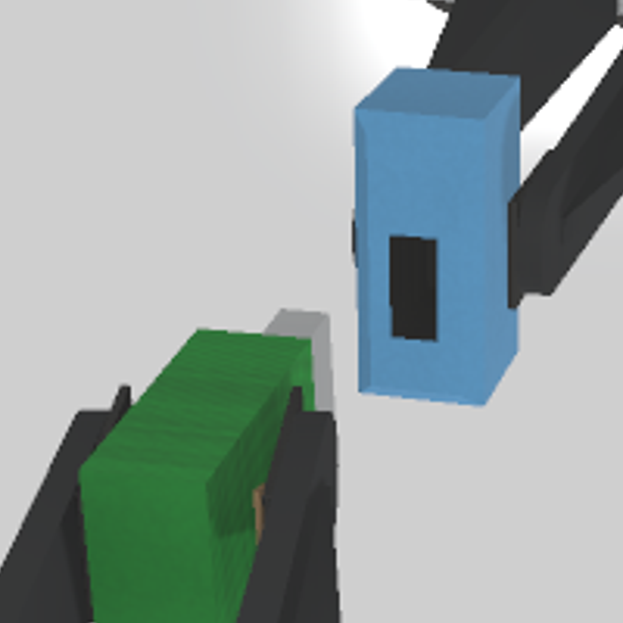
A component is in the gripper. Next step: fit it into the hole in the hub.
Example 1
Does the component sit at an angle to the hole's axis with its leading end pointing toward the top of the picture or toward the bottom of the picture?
Up
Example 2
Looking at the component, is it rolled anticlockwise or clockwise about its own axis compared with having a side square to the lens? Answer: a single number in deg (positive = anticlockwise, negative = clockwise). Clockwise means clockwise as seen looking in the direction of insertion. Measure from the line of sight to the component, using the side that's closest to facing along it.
34
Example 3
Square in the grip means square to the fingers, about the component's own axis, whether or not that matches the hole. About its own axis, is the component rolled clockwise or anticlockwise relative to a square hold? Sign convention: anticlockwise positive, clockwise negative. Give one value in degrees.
1
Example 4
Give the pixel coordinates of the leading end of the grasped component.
[309, 360]
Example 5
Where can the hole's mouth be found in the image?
[413, 288]
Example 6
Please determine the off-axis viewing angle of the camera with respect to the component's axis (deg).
34
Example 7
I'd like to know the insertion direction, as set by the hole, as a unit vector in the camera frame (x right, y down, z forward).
[0.21, -0.28, 0.94]
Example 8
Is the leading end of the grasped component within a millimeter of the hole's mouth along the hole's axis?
No
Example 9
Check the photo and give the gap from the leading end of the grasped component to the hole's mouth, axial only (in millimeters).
17.7
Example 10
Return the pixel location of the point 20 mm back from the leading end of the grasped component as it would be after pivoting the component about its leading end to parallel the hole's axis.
[229, 459]
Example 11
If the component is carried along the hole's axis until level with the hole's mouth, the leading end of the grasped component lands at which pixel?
[369, 286]
